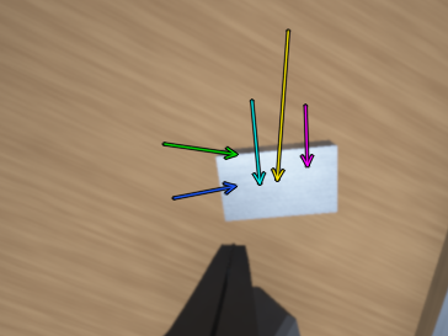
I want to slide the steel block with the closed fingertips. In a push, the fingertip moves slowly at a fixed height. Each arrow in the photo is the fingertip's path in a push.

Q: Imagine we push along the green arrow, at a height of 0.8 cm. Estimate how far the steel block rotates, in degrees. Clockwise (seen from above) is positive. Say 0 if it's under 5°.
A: 8
